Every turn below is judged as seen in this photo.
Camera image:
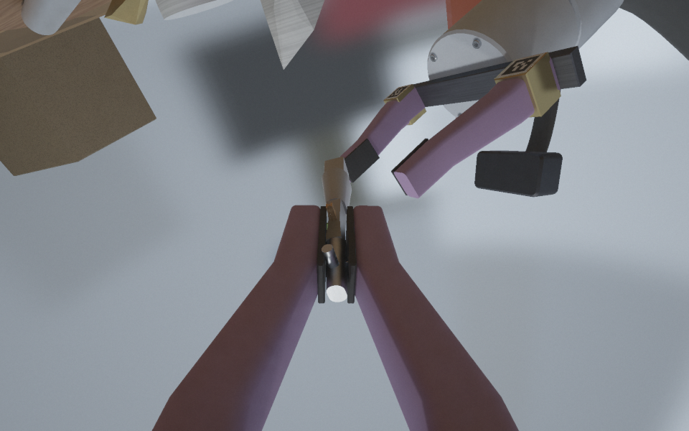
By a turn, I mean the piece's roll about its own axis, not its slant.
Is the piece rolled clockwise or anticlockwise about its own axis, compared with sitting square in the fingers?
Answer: Anticlockwise

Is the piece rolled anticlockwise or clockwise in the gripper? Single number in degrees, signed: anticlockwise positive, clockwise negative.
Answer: 16

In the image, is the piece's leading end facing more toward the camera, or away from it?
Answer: Away
